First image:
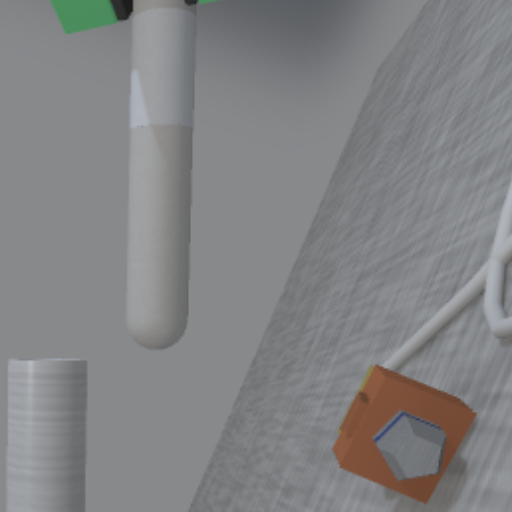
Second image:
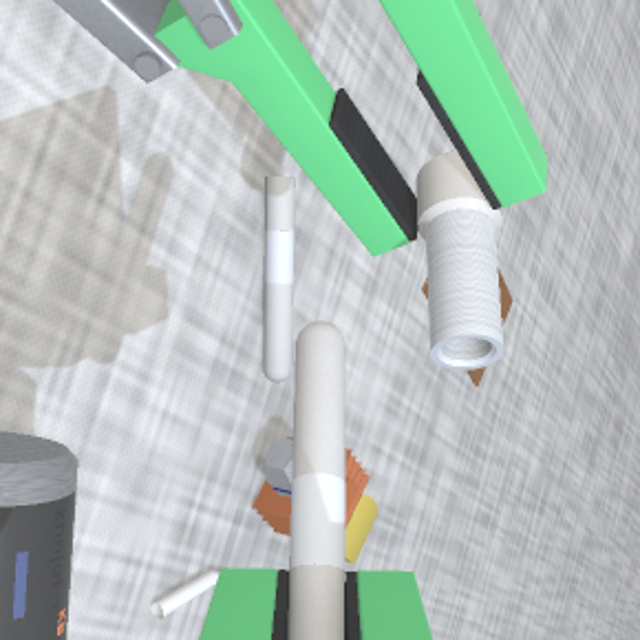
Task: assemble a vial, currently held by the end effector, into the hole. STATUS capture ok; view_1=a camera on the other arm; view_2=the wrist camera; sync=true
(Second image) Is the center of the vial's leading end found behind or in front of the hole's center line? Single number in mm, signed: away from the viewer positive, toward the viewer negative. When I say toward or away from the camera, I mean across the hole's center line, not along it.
-15.4

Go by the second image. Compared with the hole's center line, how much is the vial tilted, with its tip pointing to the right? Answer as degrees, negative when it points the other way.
0

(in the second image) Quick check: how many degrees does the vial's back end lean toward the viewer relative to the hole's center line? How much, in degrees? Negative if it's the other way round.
0

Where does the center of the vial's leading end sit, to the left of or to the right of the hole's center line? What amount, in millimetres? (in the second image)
left, 25.8 mm

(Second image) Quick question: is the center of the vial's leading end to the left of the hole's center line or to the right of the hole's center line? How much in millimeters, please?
left, 25.8 mm
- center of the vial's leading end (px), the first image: [155, 349]
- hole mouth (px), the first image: [48, 359]
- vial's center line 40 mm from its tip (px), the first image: [163, 53]
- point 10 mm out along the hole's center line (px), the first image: [49, 300]
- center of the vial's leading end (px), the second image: [320, 324]
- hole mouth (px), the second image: [466, 352]
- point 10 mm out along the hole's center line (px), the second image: [469, 400]
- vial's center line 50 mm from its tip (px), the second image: [316, 608]
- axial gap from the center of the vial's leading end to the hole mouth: 2.3 mm
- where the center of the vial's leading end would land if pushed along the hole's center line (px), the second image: [320, 313]
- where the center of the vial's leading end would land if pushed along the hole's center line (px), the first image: [155, 366]
